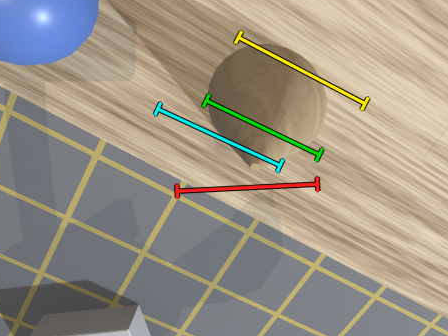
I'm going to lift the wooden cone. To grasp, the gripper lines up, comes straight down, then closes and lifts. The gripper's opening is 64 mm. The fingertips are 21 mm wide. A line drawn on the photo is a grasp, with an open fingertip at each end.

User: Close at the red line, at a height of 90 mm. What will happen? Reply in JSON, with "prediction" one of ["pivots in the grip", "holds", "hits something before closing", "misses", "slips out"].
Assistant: {"prediction": "misses"}
